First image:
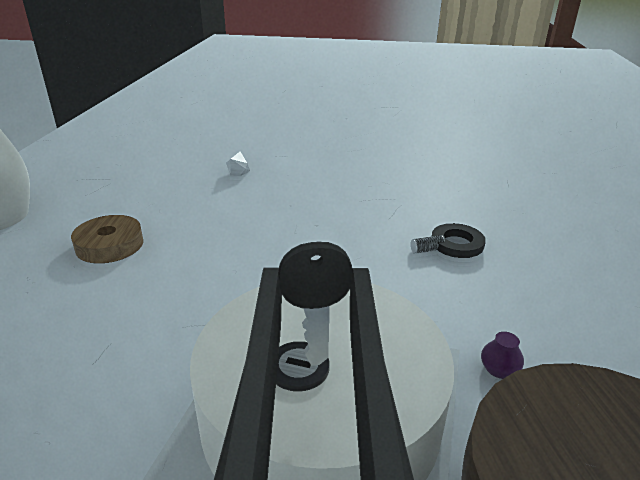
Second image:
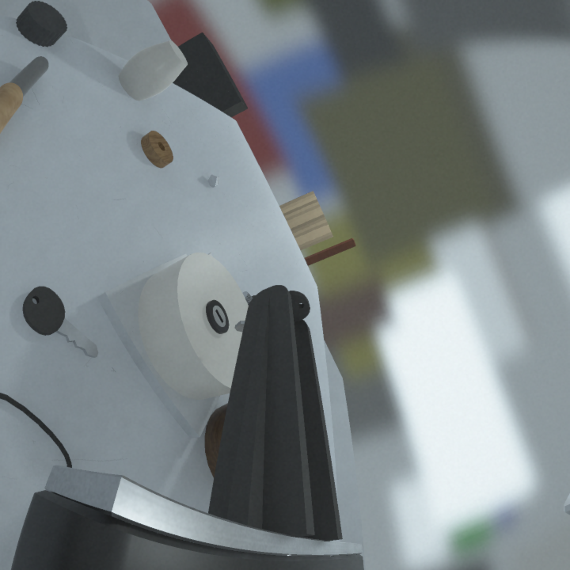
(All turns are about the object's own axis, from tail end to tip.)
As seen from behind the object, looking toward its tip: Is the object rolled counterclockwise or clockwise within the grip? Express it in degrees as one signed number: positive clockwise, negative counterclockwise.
-8
